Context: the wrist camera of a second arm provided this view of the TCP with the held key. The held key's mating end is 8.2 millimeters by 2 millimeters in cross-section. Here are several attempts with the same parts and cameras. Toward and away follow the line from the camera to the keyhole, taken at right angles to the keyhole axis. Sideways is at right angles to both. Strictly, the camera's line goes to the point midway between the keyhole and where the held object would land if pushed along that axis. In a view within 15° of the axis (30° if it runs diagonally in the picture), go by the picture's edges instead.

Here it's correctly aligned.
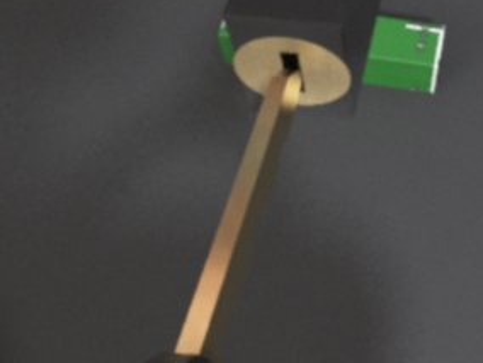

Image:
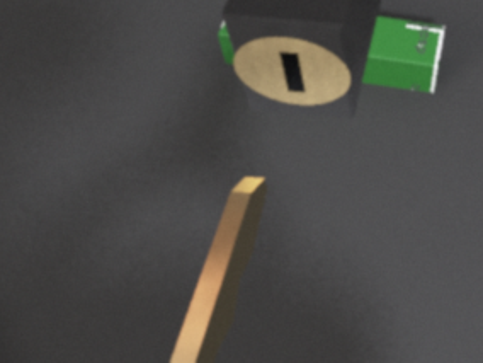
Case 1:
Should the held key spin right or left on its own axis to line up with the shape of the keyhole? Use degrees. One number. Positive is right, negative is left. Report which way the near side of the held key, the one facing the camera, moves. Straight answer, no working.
0

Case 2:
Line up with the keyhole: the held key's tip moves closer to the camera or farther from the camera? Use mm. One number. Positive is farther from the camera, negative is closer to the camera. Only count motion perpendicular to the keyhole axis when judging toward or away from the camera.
0.0

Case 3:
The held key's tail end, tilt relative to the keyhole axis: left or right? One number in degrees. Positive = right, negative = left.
0

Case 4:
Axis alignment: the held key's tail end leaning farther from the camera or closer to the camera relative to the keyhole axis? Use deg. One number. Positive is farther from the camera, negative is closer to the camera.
0

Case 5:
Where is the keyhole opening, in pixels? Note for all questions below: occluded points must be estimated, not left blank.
(292, 72)

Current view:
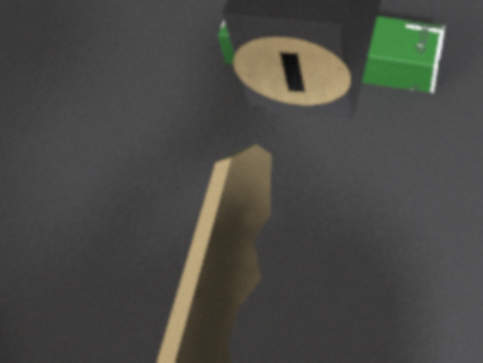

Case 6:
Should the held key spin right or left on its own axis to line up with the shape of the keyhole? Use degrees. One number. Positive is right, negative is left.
31

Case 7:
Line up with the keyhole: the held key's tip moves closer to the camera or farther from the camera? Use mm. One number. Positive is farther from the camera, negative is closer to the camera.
1.2

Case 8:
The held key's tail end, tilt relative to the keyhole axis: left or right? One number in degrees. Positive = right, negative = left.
4

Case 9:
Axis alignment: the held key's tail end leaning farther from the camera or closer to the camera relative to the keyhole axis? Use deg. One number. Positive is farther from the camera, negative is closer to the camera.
-3

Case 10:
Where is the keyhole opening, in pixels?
(292, 72)

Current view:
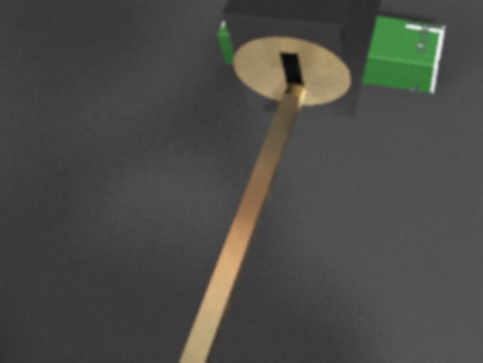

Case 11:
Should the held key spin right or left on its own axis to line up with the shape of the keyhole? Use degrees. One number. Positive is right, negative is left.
-12

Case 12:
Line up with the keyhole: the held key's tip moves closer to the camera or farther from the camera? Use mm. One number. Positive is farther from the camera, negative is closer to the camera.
-0.9

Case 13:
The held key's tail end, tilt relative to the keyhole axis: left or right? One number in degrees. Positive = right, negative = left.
-3

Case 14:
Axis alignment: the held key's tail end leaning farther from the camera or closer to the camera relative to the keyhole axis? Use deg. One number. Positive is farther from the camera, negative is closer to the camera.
3

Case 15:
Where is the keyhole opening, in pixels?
(292, 72)

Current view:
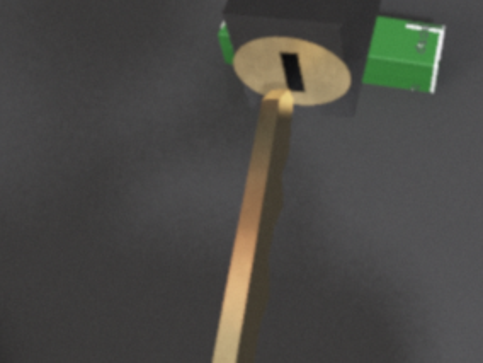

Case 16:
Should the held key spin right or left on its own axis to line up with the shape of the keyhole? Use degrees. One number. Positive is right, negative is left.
5

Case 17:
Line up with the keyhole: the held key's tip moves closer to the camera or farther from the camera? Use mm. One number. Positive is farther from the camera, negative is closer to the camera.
-1.7

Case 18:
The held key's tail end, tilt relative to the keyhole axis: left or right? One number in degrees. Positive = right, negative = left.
7

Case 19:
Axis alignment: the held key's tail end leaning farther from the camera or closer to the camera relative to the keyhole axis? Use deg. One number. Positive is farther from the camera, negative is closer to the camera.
0

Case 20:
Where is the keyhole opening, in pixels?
(292, 72)

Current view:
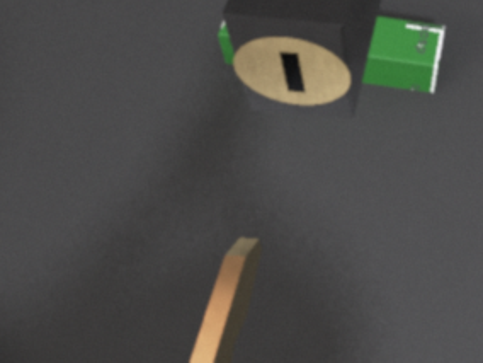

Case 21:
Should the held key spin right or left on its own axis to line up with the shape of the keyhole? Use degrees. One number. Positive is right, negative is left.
0

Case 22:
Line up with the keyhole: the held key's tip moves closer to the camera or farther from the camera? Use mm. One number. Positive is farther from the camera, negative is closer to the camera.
-4.5

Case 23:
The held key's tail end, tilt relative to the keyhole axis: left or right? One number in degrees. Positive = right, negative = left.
0

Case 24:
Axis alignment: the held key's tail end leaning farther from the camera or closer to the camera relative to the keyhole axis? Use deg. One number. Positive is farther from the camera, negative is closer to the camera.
-1

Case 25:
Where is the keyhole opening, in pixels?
(292, 72)
